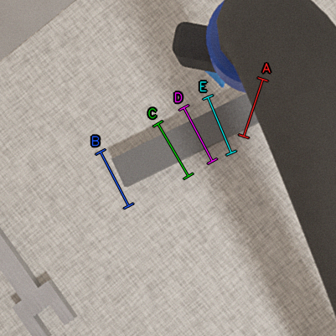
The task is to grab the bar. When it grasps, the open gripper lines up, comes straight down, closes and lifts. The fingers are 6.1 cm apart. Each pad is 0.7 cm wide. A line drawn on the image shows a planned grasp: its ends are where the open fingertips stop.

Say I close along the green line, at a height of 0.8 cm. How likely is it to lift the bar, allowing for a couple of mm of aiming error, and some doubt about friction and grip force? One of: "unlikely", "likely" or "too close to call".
likely
